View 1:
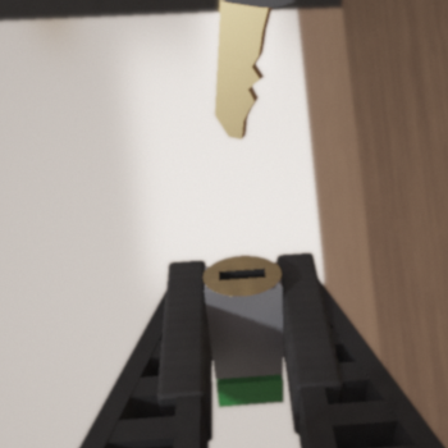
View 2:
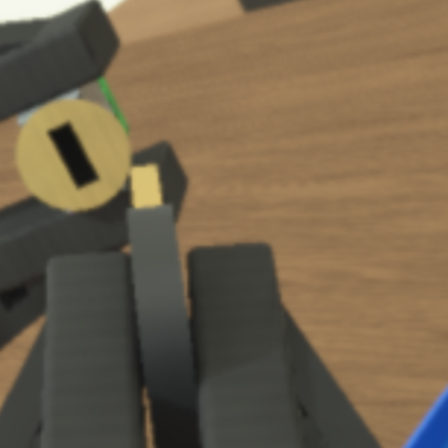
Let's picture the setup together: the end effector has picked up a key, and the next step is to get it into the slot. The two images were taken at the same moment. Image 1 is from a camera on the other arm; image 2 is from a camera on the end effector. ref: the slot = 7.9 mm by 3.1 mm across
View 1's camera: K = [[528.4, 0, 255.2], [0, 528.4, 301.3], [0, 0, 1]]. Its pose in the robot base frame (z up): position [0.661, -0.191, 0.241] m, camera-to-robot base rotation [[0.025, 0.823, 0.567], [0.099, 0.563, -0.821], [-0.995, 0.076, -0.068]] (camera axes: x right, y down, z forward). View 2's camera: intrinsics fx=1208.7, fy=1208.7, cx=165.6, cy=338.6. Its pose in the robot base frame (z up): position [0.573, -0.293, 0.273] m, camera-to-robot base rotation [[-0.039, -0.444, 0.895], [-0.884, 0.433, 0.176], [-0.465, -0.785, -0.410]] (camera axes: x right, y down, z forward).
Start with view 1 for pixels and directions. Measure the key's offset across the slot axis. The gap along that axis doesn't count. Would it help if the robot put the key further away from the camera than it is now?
No
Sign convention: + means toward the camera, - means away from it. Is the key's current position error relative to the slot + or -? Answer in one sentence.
The error is -.
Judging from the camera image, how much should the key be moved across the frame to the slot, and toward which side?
1 mm toward the left
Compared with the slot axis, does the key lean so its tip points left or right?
Left
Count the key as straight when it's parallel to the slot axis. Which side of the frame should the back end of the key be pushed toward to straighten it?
Left
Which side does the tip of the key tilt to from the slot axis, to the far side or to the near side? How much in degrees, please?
1.3° to the far side
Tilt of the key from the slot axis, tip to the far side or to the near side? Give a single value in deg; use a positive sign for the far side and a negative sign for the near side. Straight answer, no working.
+1.3
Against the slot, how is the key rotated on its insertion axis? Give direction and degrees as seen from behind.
Clockwise 19.8°
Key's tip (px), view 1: (237, 136)
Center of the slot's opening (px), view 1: (242, 274)
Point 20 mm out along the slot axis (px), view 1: (234, 160)
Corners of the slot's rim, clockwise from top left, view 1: (219, 271), (264, 268), (265, 277), (219, 281)
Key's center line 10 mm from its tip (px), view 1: (242, 70)
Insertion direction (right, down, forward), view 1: [0.05, 0.82, 0.57]
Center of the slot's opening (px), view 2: (73, 155)
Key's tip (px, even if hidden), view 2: (145, 187)
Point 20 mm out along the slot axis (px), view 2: (65, 212)
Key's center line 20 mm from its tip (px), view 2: (158, 289)
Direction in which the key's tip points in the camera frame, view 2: [-0.07, -0.55, 0.83]
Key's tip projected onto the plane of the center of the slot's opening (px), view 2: (142, 130)
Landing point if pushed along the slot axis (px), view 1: (244, 249)
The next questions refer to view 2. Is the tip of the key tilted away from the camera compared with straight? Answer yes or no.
no
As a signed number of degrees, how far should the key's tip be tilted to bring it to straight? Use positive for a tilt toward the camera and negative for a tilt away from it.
-7.7°
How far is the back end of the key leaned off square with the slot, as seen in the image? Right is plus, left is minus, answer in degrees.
2.8°
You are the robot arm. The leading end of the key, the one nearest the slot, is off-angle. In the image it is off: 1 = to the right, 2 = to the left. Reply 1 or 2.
2
